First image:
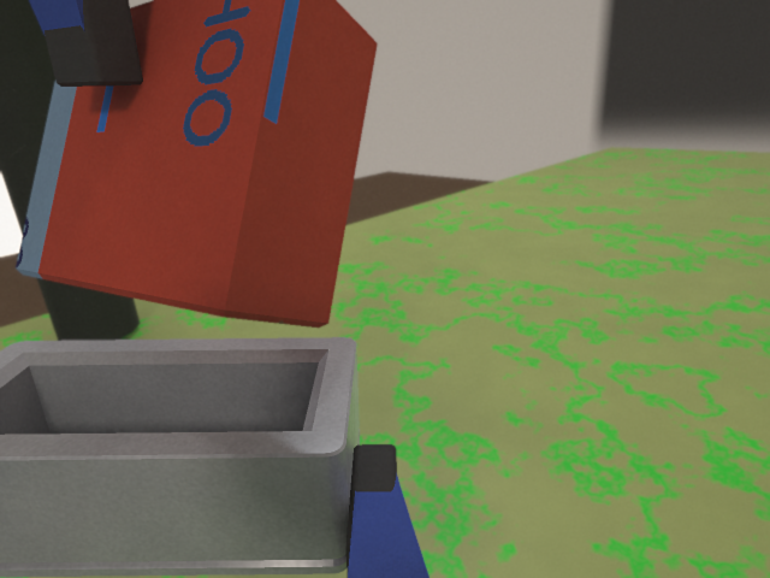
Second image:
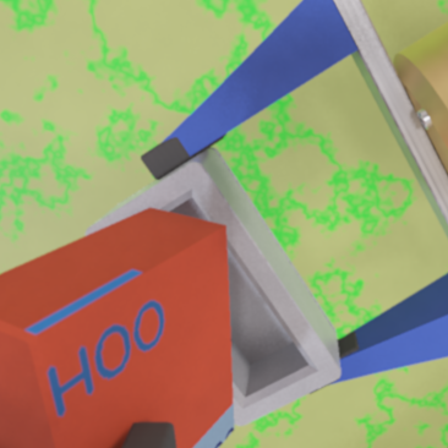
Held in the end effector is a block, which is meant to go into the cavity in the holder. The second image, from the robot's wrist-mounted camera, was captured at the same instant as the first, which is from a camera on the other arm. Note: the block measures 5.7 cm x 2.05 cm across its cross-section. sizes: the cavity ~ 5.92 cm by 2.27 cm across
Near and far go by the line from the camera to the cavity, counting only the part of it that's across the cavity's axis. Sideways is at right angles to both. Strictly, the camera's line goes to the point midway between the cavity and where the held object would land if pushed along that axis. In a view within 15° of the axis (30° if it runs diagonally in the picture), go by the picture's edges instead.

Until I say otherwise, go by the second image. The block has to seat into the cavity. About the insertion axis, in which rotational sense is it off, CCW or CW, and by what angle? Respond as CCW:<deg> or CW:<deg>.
CW:34

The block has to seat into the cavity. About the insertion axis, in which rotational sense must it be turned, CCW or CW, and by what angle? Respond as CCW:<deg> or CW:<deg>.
CCW:34

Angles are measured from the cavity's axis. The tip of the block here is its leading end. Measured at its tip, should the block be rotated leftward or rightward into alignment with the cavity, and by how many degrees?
Leftward, 23°

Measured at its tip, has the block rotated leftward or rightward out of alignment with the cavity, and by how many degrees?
Rightward, 23°

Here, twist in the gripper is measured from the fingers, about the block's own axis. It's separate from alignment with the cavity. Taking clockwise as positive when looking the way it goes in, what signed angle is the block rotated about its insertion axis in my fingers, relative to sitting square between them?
2°

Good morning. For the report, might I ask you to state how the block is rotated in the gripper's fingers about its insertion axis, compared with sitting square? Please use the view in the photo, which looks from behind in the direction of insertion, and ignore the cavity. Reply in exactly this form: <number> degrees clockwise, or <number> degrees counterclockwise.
2 degrees clockwise

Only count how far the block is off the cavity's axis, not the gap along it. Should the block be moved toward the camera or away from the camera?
away from the camera

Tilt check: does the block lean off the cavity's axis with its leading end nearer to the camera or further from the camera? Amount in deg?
14° nearer

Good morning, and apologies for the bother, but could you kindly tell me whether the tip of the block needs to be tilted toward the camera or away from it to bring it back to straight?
Away
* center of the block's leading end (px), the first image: (158, 299)
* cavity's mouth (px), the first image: (147, 386)
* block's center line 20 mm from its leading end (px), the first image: (181, 183)
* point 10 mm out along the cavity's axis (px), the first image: (137, 337)
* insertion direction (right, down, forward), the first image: [0.01, 0.93, 0.37]
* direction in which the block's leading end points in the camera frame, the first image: [-0.17, 0.98, -0.06]
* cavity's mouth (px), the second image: (219, 308)
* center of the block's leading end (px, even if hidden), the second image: (197, 324)
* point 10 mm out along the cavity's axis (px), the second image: (213, 326)
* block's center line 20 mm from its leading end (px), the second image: (139, 370)
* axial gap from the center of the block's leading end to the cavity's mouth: 17 mm
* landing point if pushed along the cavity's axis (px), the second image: (209, 293)
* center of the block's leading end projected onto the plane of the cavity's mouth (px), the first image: (175, 386)

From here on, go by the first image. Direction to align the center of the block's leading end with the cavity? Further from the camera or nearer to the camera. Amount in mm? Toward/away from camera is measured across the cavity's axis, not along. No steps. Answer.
3 mm further
